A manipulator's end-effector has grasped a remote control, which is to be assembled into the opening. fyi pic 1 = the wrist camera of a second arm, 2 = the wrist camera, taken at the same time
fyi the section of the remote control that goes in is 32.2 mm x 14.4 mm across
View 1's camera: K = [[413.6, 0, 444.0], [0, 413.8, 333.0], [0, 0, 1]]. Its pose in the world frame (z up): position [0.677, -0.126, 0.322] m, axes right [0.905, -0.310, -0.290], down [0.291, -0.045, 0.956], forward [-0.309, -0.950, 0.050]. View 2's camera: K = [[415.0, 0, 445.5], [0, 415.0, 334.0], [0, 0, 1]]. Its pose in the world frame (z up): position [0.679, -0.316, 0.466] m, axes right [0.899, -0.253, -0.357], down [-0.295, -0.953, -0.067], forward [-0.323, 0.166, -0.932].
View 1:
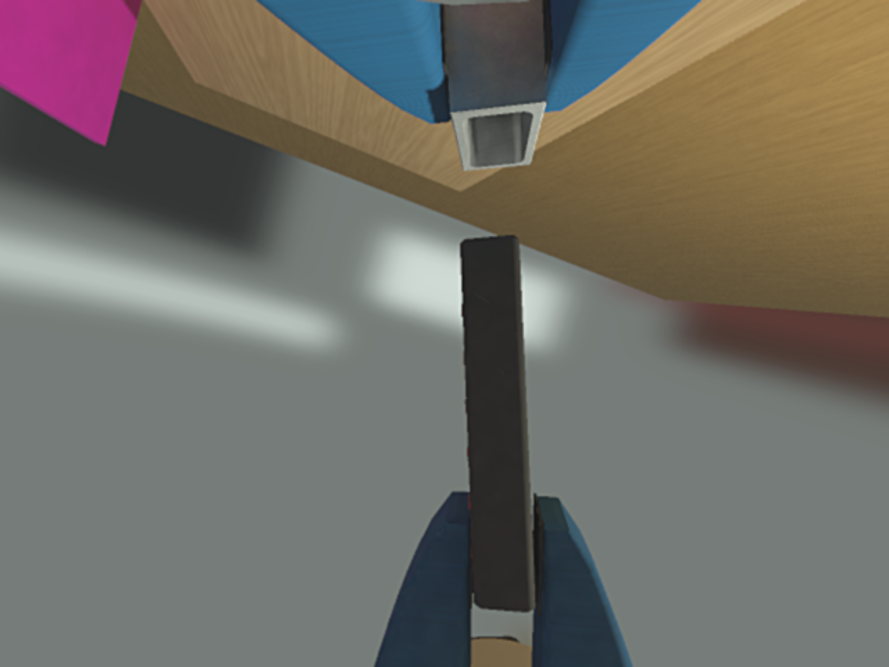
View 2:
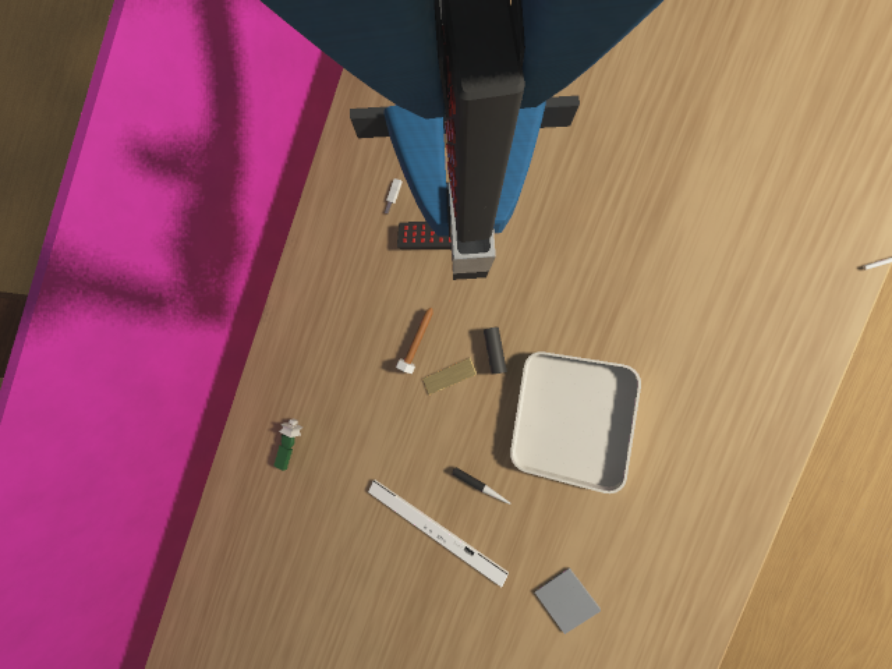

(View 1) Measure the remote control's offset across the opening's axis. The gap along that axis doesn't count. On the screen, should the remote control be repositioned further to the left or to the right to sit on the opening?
It should be repositioned further to the right.
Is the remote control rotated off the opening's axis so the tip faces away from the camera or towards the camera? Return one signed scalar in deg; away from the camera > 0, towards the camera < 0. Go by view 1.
5
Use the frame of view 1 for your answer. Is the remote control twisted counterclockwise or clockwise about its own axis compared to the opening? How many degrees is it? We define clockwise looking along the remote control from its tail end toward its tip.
4° counterclockwise
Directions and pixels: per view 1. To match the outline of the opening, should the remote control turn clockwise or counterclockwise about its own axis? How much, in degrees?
4° clockwise
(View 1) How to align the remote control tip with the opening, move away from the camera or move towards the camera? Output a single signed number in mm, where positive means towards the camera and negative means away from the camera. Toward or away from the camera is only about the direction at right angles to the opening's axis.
3
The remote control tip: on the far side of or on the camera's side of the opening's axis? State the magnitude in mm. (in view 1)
3 mm to the far side
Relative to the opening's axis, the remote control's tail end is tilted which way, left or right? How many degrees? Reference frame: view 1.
0°
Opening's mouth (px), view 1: (496, 143)
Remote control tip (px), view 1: (493, 250)
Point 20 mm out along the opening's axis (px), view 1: (500, 220)
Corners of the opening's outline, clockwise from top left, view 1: (461, 118), (534, 110), (523, 162), (469, 168)
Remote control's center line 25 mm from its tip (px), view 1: (497, 341)
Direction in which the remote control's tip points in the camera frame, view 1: [-0.04, -1.00, 0.03]
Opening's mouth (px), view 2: (471, 219)
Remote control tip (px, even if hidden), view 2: (469, 205)
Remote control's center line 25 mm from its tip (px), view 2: (471, 175)
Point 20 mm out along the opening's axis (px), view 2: (474, 204)
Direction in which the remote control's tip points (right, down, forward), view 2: [0.03, 0.13, 0.99]
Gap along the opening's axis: 27 mm
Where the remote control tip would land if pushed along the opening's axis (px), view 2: (467, 225)
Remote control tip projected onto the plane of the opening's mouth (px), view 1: (488, 148)
